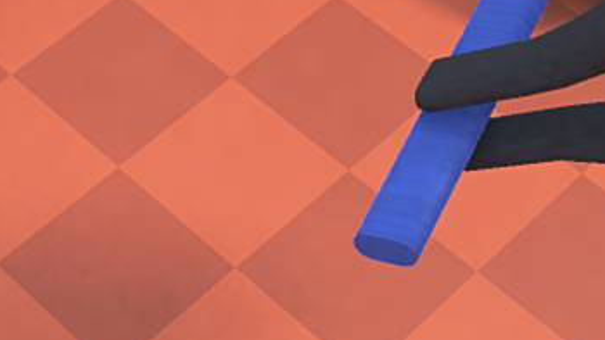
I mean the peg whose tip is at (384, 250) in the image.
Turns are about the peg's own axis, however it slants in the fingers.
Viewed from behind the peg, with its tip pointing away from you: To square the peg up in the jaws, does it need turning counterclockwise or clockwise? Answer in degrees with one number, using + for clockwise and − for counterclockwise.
24
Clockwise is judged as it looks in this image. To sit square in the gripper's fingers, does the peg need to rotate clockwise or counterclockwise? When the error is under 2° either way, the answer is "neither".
Counterclockwise
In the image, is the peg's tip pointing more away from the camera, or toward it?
Toward
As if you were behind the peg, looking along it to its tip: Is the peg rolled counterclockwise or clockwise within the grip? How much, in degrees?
24° counterclockwise
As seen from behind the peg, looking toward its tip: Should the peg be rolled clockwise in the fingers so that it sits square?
Yes
